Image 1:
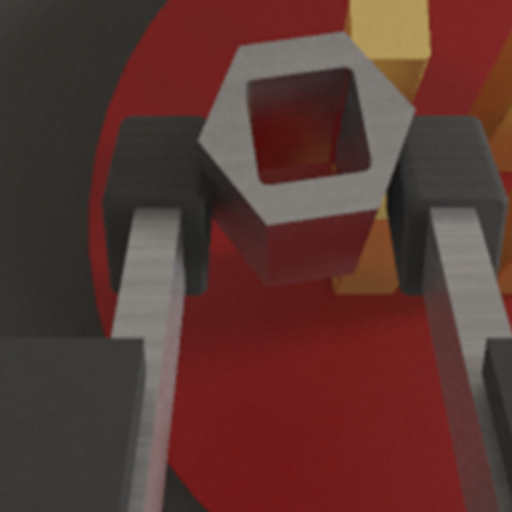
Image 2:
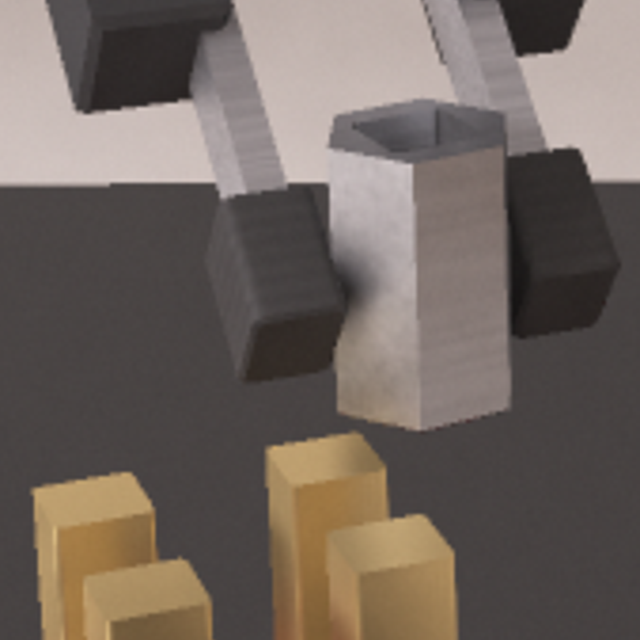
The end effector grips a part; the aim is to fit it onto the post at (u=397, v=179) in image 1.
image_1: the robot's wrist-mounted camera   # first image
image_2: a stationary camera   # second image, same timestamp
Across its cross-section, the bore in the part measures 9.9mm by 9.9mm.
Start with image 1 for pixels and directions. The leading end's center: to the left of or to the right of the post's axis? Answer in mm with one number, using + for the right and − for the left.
-10.0

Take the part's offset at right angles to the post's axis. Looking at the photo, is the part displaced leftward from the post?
Yes

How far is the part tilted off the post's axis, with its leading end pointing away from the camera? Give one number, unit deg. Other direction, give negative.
0

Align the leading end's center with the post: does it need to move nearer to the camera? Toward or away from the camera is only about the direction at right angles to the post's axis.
No

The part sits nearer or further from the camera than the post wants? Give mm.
Nearer, 7.3 mm.

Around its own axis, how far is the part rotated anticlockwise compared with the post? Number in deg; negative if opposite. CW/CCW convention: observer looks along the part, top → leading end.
9

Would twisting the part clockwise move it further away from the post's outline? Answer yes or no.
No
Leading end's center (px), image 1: [298, 208]
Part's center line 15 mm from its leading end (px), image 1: [302, 167]
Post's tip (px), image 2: [326, 458]
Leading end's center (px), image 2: [426, 393]
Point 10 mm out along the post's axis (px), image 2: [321, 362]
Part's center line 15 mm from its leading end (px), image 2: [421, 250]
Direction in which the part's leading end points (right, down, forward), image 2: [-0.01, 0.95, 0.31]
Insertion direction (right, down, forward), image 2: [-0.01, 0.95, 0.31]
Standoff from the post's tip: 3.0 mm
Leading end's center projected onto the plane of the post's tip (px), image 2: [427, 422]
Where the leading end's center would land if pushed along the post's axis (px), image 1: [297, 215]
